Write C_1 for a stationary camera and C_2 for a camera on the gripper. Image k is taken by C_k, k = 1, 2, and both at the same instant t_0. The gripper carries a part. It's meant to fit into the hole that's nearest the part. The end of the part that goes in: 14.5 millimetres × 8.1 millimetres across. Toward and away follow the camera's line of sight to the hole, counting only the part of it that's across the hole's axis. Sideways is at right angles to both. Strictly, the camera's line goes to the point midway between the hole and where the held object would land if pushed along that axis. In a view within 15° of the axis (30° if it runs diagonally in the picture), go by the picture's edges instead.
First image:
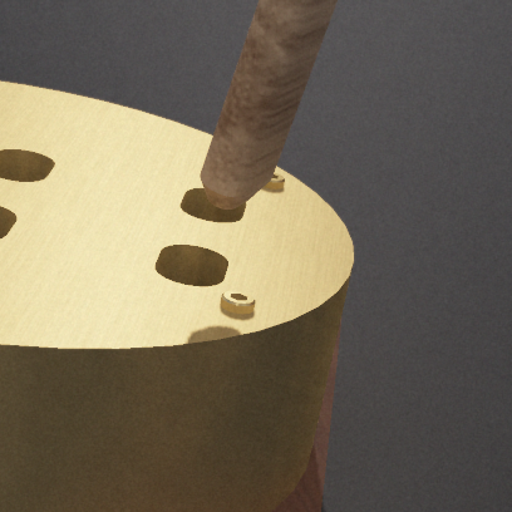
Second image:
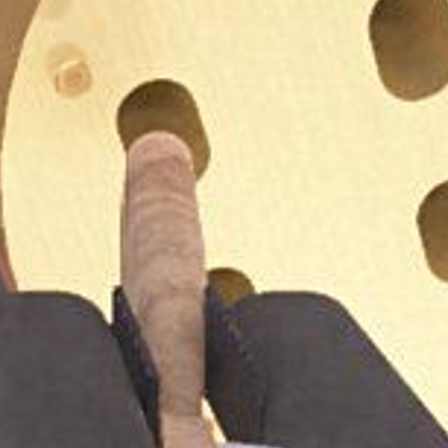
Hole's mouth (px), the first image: (192, 264)
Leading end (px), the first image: (229, 196)
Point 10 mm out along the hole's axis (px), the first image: (202, 206)
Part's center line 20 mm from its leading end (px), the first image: (267, 87)
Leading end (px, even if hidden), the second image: (154, 178)
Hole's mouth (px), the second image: (163, 138)
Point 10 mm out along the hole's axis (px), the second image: (180, 168)
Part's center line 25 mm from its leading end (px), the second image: (159, 240)
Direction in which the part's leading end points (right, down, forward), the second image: [0.12, -0.37, 0.92]
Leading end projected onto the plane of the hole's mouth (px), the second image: (133, 139)
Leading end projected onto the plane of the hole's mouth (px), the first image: (214, 273)
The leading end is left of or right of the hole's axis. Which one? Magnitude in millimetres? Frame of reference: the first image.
3.8 mm right
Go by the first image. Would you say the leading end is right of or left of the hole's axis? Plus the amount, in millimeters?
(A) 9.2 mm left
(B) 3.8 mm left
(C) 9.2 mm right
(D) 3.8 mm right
D
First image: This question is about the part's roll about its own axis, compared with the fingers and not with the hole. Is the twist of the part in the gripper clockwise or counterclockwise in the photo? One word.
clockwise
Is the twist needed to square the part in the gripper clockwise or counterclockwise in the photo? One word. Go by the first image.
counterclockwise
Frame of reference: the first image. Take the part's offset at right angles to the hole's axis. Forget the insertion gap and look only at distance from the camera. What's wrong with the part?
Too close to the camera.
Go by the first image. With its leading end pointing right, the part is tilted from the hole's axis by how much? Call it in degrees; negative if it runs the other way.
-7.5
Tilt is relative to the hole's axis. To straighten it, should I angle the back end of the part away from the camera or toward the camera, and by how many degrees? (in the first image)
Away from the camera, 12.2 degrees
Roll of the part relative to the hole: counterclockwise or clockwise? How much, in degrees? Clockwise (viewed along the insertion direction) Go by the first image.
25.1° clockwise
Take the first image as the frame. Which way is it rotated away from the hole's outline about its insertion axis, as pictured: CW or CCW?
CW
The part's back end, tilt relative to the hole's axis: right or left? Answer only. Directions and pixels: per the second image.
Left
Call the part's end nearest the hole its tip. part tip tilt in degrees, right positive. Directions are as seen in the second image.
6.2
